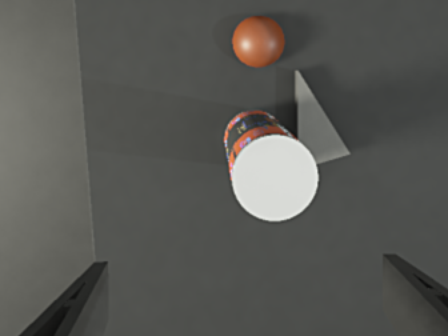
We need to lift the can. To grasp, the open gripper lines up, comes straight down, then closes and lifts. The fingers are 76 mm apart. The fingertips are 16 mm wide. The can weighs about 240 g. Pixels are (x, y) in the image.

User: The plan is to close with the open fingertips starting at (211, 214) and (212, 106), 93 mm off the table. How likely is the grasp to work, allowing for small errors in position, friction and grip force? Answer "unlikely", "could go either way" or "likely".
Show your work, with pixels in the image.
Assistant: Way in: clear.
Between the pads: nothing. They close 4 mm to the side of it.
Answer: unlikely
